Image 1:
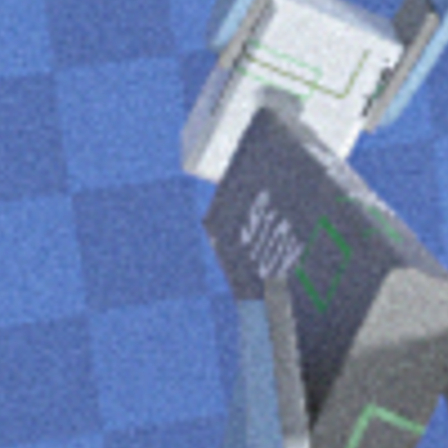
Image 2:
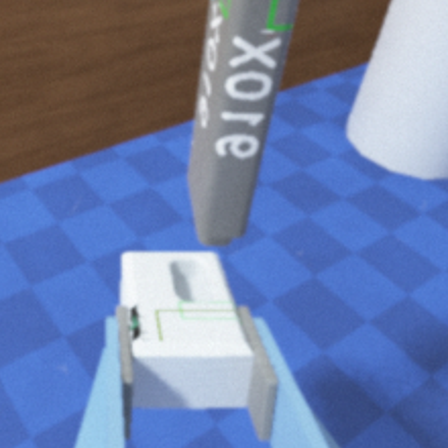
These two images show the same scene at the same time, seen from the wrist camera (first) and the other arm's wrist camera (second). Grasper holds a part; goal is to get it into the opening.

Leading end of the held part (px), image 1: [250, 168]
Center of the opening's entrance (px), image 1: [262, 131]
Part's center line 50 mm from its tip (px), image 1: [329, 286]
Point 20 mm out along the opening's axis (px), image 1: [273, 189]
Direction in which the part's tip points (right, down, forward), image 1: [-0.12, -0.07, 0.99]
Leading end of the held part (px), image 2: [211, 223]
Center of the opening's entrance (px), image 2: [191, 278]
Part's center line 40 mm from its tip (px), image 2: [238, 65]
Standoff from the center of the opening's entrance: 15 mm
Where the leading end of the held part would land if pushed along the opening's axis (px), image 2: [205, 277]
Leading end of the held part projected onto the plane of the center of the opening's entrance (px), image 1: [243, 126]
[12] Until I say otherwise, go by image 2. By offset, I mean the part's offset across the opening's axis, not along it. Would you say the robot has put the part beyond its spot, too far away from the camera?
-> Yes
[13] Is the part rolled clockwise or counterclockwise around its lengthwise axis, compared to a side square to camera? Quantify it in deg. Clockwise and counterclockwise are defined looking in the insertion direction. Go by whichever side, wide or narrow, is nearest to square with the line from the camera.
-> Counterclockwise, 14.7°
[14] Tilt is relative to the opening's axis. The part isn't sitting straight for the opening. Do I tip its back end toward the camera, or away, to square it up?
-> Away
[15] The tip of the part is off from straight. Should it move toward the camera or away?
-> toward
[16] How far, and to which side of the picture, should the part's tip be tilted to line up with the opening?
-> 2.4° to the right
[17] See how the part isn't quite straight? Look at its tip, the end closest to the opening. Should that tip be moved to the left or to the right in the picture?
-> Right
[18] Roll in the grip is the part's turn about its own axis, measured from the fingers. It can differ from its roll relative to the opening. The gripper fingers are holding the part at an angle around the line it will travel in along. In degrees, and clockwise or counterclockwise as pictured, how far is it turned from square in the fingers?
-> 25.9 degrees, clockwise
